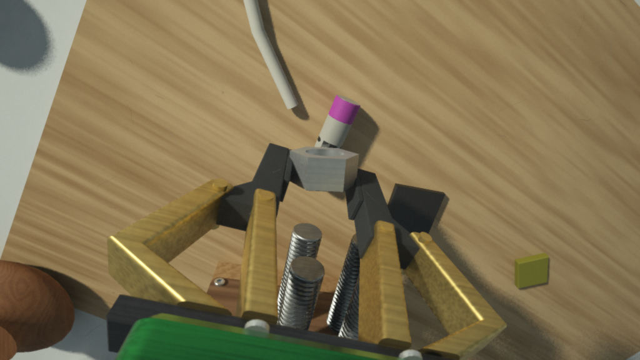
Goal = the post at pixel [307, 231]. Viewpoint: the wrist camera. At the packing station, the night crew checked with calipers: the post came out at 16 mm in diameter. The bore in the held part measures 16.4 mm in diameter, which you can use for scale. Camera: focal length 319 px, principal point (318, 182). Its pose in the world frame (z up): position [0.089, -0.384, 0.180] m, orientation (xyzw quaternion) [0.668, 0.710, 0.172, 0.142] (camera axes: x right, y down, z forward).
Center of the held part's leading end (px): (322, 183)
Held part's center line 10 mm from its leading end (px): (324, 160)
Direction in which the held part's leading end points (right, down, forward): [-0.06, 0.96, 0.27]
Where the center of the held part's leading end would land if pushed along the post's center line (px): (307, 244)

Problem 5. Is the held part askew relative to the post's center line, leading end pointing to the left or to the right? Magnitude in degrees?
Right, 9°

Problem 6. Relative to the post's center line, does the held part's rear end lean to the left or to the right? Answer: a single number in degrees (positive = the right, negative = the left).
-9

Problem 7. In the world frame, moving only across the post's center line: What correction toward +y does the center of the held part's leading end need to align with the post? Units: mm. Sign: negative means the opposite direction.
0.1

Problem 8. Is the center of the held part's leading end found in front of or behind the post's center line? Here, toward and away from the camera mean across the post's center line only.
In front

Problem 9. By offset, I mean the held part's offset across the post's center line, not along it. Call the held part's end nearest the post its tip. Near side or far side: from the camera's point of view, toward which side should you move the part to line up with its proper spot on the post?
Far side

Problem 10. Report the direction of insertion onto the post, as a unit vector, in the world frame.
[0.99, -0.14, 0.00]

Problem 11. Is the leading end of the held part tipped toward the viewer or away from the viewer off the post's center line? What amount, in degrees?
Toward, 9°

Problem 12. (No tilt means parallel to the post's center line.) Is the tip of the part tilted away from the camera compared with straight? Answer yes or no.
no

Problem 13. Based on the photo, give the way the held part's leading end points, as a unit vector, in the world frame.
[0.98, 0.00, 0.17]

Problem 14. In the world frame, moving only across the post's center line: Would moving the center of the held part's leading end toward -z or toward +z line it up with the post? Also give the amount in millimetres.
-z, 11.4 mm
